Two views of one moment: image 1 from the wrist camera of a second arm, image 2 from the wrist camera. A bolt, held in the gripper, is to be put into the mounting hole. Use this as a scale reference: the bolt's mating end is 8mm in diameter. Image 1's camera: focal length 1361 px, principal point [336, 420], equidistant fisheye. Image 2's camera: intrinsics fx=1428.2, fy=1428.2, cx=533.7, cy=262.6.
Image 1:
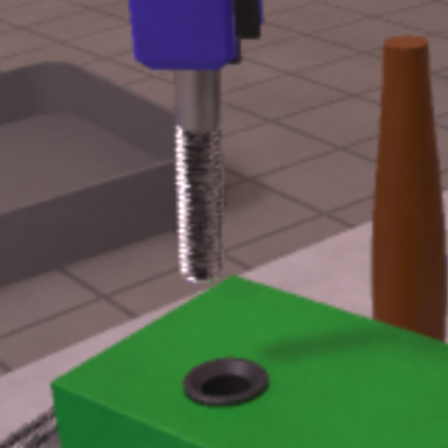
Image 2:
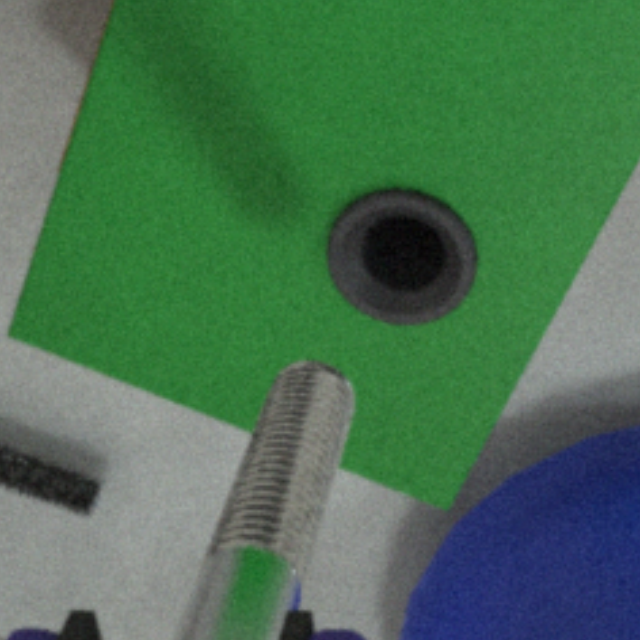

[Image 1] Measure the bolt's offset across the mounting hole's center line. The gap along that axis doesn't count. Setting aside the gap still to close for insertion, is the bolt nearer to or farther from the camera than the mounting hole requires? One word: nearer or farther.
farther
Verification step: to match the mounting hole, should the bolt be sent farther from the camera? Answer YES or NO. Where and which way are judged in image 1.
NO
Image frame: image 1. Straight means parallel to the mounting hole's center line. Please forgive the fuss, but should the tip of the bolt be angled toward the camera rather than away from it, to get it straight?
Yes
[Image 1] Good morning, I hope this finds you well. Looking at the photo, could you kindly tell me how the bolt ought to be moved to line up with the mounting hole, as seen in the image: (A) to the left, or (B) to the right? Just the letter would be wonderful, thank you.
B
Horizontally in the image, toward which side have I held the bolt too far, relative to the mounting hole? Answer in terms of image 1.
The left.
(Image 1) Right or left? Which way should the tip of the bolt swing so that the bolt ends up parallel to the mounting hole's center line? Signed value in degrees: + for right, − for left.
3
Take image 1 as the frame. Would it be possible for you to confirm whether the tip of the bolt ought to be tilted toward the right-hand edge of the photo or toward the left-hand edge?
It ought to be tilted toward the right-hand edge.
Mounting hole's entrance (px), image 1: [225, 377]
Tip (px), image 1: [202, 272]
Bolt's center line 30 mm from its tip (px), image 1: [198, 115]
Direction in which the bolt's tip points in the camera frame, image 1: [-0.03, 0.82, 0.58]
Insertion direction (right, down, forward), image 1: [0.04, 0.84, 0.54]
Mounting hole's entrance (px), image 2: [400, 262]
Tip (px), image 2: [313, 395]
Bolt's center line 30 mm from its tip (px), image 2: [245, 600]
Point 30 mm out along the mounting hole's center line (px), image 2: [350, 435]
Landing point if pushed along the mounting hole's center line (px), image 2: [346, 299]
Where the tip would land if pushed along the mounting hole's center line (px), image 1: [210, 359]
